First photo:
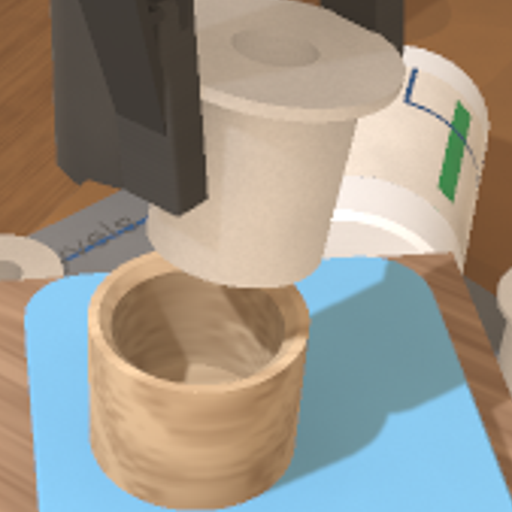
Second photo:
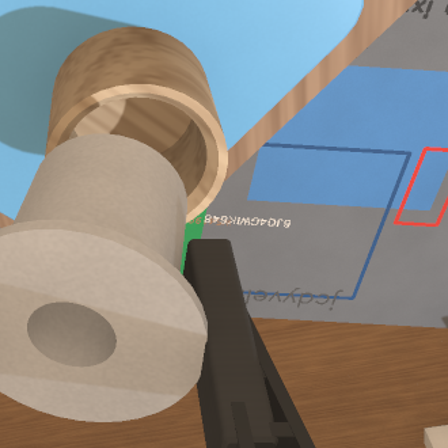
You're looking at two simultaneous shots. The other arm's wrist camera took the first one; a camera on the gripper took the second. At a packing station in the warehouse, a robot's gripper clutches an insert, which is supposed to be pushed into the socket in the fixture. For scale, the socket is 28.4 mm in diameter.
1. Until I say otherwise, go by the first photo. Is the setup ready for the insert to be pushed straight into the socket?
Not yet. Tilt the insert's rear end 7° to the left and 8° nearer to the camera, pivoting on its leading end. Shift the insert 4.9 mm to the left and 3.0 mm nearer to the camera. Then slide it straight in.
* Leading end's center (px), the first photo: (234, 238)
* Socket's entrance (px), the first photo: (198, 315)
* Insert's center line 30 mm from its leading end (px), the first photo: (272, 61)
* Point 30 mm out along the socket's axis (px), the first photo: (206, 163)
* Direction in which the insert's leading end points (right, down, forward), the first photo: [-0.11, 0.78, 0.61]
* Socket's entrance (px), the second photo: (135, 166)
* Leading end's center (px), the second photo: (108, 201)
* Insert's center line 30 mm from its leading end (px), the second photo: (74, 323)
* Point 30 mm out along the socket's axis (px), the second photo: (144, 269)
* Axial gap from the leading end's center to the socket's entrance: 13.9 mm
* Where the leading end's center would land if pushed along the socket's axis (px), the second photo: (107, 159)
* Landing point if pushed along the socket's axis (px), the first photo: (229, 305)
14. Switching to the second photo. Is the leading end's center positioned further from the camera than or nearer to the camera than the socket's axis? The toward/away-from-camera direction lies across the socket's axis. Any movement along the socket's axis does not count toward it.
Nearer
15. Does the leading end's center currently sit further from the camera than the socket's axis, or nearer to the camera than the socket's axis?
Nearer
